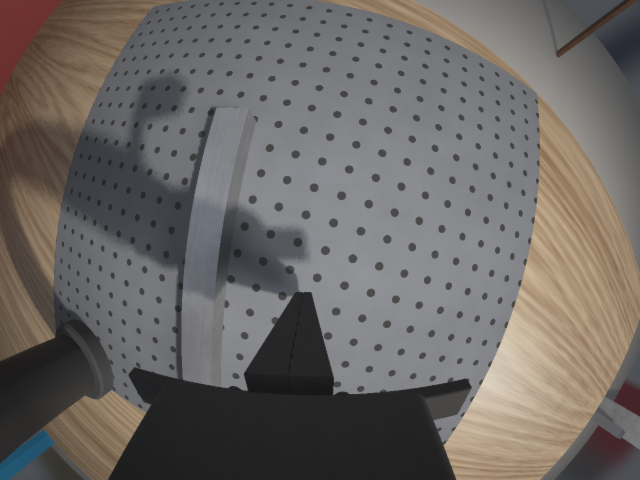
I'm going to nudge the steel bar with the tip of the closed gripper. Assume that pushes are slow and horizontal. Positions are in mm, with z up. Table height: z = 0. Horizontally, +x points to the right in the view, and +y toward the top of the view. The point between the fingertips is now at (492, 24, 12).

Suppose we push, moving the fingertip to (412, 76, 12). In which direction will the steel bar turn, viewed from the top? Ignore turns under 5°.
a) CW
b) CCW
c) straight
b

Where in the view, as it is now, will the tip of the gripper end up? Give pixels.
(187, 218)

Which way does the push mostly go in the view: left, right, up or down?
left

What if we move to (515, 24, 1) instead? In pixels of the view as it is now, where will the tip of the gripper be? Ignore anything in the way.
(340, 296)
